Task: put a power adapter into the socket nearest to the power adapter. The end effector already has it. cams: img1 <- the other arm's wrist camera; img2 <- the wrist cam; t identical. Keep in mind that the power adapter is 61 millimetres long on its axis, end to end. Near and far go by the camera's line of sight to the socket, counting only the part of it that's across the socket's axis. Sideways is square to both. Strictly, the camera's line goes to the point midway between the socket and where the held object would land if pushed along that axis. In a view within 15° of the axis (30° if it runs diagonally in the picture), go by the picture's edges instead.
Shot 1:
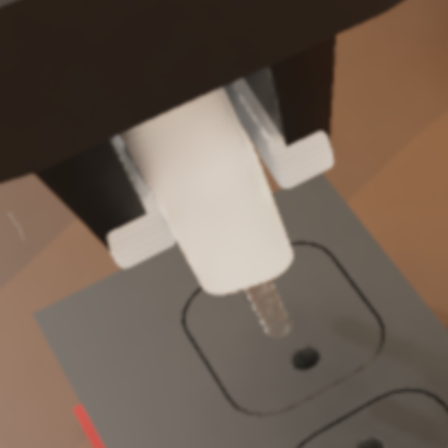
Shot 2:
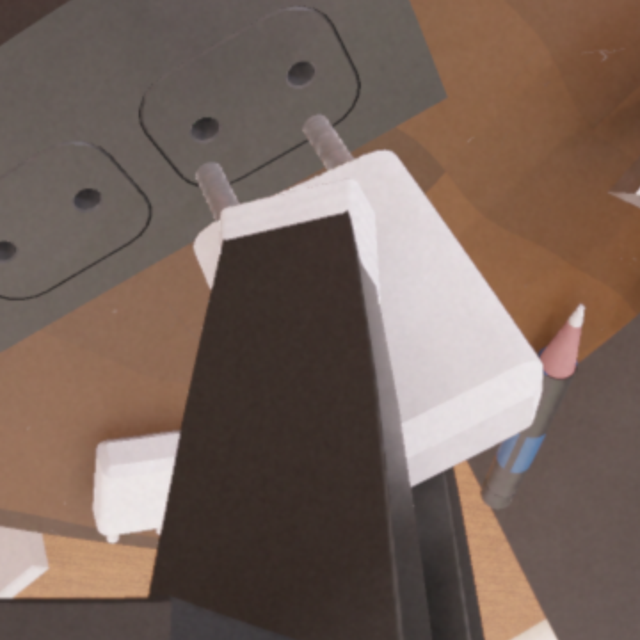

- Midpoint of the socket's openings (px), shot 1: (282, 324)
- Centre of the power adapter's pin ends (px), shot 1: (267, 293)
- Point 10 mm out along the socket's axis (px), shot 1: (264, 288)
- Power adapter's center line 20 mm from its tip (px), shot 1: (226, 210)
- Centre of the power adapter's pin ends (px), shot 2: (261, 147)
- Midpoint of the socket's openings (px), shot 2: (253, 102)
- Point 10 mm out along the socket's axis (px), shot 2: (271, 138)
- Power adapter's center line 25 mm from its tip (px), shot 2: (320, 252)
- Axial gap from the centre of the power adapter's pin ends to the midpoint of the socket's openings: 0.011 m
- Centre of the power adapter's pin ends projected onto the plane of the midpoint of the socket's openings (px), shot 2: (242, 108)
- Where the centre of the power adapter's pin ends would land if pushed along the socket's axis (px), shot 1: (287, 331)
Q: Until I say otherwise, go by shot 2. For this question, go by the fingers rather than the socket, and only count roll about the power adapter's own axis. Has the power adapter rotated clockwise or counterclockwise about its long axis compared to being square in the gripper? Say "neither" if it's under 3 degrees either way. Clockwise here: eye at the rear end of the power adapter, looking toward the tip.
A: Clockwise
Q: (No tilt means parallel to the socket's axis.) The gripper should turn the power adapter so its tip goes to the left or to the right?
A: So the tip goes to the right.
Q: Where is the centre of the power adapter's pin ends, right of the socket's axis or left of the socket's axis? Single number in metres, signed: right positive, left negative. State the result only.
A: -0.002
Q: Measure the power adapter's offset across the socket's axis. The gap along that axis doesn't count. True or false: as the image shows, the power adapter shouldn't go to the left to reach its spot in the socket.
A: True
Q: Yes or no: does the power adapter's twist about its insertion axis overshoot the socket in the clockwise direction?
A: Yes
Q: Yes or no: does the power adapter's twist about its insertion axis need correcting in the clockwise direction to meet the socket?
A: No
